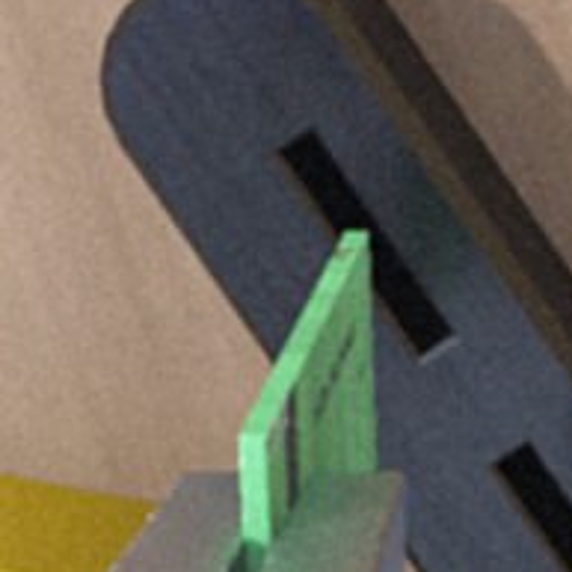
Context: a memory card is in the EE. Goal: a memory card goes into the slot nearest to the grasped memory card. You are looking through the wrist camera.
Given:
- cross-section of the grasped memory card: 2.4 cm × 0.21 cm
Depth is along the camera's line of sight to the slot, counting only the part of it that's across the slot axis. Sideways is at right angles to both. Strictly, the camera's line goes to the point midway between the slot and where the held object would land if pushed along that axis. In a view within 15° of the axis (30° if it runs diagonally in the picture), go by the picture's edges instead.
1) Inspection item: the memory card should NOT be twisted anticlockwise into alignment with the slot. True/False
False

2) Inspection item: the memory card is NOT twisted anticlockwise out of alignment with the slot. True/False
True

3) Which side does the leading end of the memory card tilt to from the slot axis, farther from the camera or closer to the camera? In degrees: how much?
Closer, 5.6°

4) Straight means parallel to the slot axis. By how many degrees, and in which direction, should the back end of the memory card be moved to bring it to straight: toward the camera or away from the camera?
5.6°, toward the camera

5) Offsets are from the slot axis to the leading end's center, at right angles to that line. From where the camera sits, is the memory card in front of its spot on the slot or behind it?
behind
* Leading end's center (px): [361, 349]
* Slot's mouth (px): [365, 247]
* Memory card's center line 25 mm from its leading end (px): [286, 520]
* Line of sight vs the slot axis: 25.0°
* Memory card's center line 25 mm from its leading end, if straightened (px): [293, 492]
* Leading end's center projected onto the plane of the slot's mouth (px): [390, 288]
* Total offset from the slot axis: 5.1 mm
